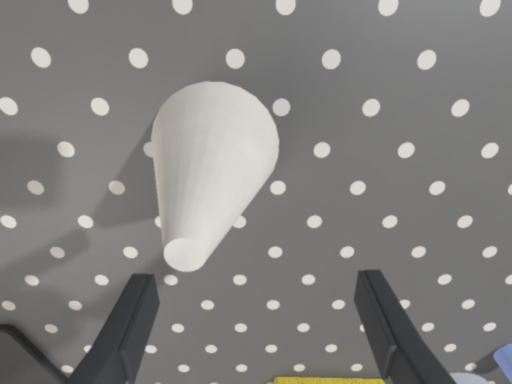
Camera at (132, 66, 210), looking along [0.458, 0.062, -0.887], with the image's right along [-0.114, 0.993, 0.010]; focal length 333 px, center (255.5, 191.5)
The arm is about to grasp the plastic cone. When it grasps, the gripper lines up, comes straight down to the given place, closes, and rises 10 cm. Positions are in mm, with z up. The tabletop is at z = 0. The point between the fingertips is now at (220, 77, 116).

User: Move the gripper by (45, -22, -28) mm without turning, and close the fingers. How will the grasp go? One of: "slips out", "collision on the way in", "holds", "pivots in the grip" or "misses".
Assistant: misses

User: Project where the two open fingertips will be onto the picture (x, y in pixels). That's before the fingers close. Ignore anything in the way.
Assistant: (128, 311) and (274, 309)

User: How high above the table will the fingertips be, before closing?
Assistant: 88 mm
